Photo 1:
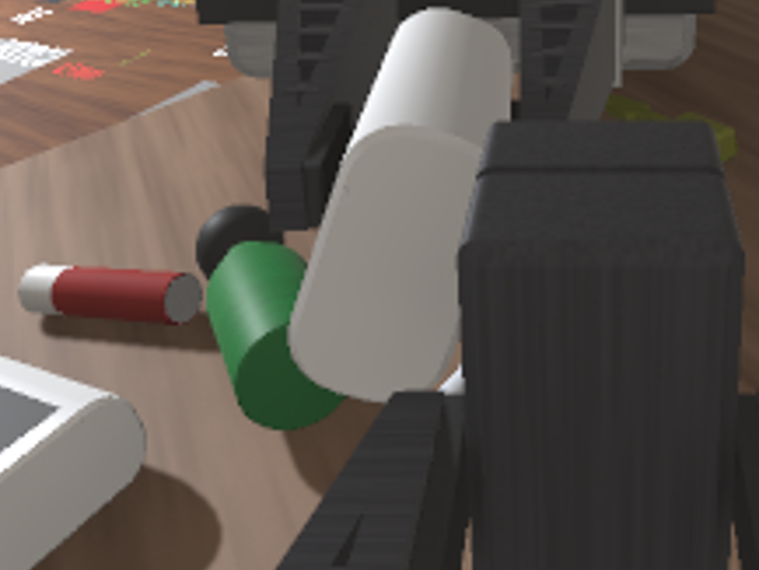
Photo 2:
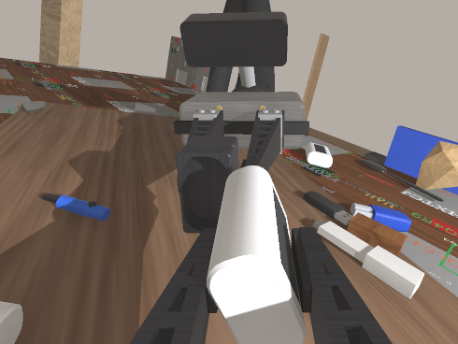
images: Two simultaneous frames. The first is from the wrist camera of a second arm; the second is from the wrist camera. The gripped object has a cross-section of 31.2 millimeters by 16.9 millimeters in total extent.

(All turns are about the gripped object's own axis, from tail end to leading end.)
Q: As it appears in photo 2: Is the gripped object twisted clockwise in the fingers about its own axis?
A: no
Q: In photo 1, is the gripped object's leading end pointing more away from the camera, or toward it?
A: toward
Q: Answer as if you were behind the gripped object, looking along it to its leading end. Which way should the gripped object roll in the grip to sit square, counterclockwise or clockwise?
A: clockwise
